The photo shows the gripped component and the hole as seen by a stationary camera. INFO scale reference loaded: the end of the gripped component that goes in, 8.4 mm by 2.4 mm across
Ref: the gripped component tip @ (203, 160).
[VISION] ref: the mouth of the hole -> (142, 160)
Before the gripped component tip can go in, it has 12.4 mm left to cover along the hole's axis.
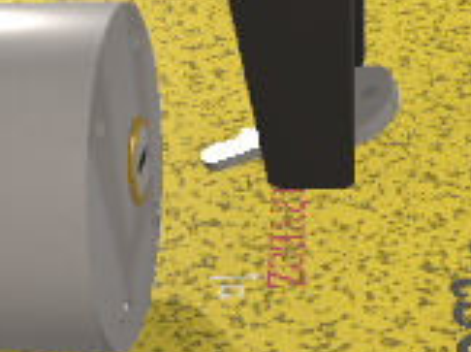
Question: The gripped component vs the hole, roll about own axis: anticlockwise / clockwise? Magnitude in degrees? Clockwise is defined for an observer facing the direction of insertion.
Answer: Hard to tell from this view: probably between 11 degrees clockwise and 22 degrees anticlockwise. A closer look or another angle would help.

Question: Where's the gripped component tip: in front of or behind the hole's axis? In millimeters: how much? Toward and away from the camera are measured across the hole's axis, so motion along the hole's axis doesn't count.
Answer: Can't tell exactly from this view: probably between 9.0 mm in front and 3.0 mm behind. I'd look again from closer, or from another side.

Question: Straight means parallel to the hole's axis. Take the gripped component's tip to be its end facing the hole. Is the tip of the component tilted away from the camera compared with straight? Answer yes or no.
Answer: yes

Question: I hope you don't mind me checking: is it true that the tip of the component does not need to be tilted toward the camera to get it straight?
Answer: No

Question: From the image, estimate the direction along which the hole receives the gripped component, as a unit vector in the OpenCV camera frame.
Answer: [-0.99, 0.02, 0.16]

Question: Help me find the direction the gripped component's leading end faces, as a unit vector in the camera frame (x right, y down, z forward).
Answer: [-0.89, 0.36, 0.27]

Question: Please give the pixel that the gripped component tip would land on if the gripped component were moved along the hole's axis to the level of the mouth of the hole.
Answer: (142, 160)
